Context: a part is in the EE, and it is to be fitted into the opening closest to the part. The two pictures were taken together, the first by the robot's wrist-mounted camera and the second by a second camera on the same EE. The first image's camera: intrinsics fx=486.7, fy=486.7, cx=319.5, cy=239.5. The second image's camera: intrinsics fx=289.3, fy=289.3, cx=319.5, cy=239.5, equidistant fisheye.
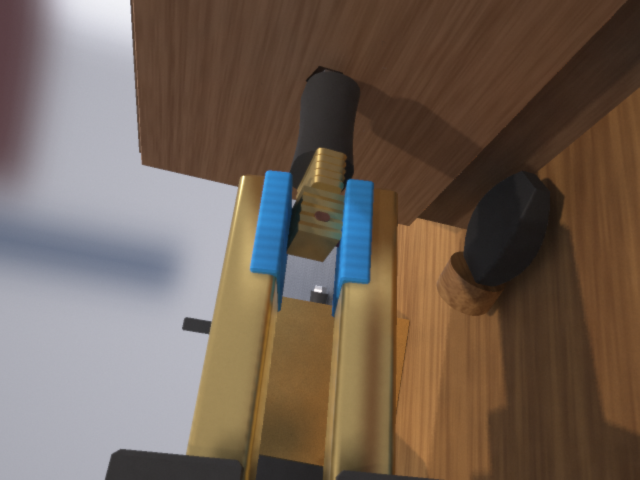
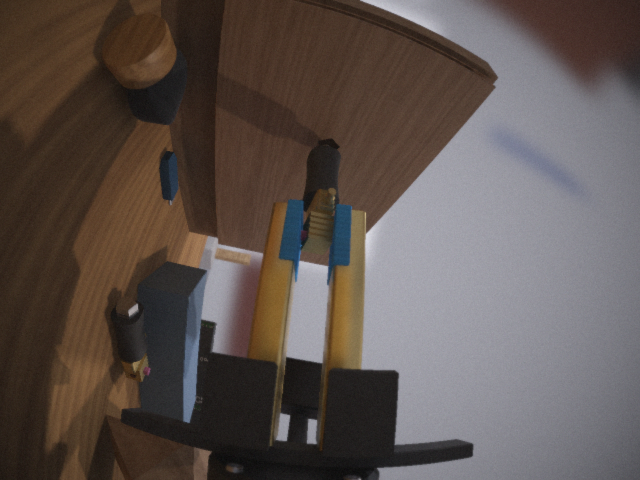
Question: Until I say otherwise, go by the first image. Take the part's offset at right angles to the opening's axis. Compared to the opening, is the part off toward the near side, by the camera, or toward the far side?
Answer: Toward the near side, 1.7 mm.
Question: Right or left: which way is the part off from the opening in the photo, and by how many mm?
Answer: Right, 1.7 mm
